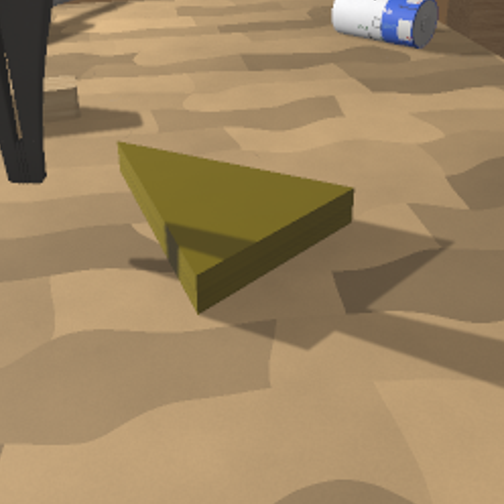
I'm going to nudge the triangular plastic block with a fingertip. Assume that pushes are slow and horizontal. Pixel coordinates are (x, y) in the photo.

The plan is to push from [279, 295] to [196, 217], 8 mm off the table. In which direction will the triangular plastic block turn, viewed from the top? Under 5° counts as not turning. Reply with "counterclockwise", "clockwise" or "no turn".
clockwise
